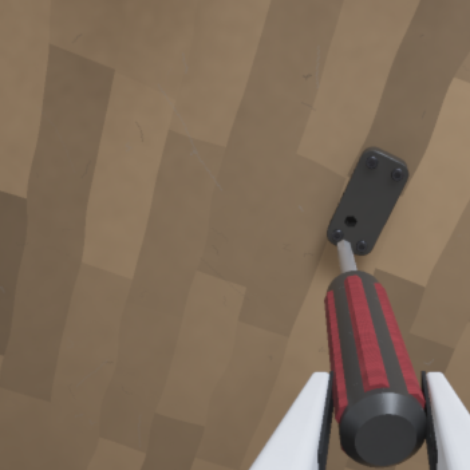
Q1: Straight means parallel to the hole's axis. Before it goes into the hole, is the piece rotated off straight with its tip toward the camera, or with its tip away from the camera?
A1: It's rotated with its tip away from the camera.
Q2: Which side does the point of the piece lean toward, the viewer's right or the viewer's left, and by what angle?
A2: The viewer's left, 8°
